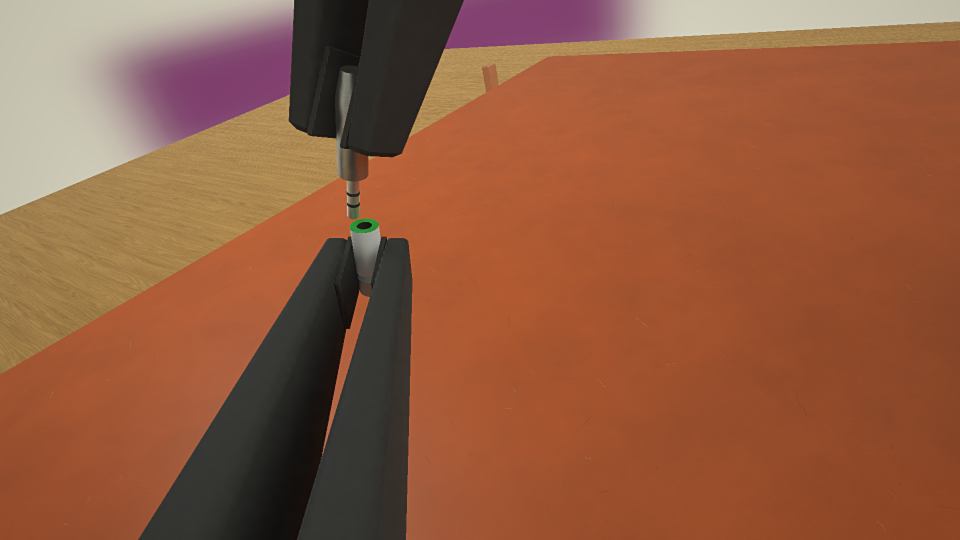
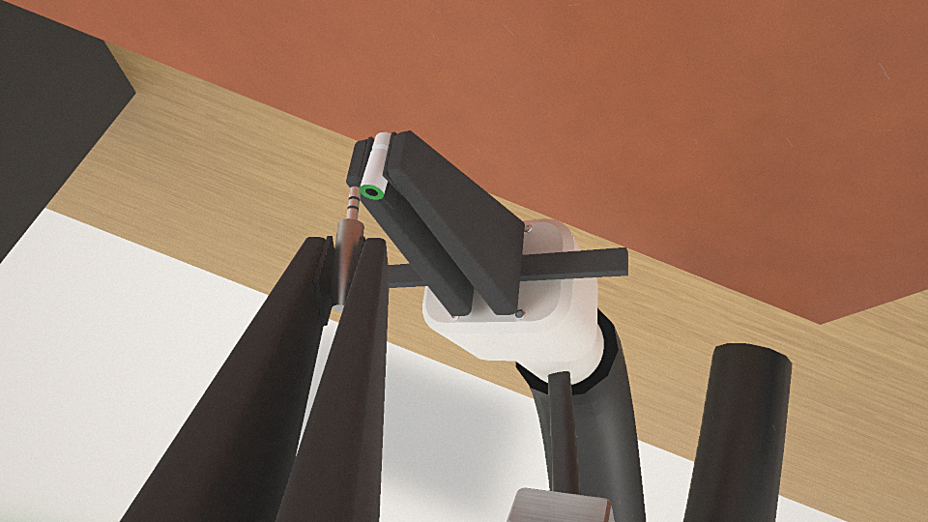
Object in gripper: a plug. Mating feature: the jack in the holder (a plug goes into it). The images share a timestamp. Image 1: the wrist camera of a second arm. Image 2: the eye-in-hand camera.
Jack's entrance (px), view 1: [364, 225]
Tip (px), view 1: [353, 216]
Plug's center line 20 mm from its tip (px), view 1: [352, 153]
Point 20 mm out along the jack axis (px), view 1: [354, 158]
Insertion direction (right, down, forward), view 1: [0.00, 0.81, 0.58]
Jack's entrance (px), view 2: [371, 192]
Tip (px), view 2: [355, 188]
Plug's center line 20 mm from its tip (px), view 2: [349, 242]
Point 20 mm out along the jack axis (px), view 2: [356, 244]
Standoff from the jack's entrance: 1 mm
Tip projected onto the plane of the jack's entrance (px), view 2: [356, 186]
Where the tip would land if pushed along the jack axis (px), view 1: [353, 219]
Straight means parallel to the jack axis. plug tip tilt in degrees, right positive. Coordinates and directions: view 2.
-8.8
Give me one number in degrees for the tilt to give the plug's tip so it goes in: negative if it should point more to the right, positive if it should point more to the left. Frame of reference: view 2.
-8.8°
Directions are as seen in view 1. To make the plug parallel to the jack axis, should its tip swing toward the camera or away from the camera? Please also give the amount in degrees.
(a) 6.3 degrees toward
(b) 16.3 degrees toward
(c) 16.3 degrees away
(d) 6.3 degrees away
a
